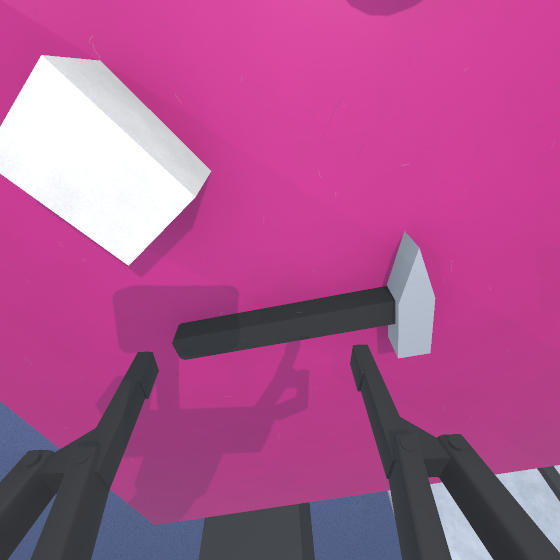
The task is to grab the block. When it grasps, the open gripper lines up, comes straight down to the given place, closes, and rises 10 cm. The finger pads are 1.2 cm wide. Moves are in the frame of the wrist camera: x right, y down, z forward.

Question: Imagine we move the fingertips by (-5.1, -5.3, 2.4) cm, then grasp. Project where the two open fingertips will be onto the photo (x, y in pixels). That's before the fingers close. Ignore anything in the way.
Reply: (75, 245) and (241, 241)

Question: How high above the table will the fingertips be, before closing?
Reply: 2.4 cm

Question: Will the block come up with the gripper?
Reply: No

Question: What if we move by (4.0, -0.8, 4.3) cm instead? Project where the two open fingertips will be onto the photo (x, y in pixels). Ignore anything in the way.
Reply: (255, 327) and (402, 323)

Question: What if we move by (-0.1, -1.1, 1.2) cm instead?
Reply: (164, 330) and (343, 324)

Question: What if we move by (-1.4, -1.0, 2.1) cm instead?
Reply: (144, 330) and (313, 325)

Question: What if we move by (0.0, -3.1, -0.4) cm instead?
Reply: (151, 290) and (353, 284)
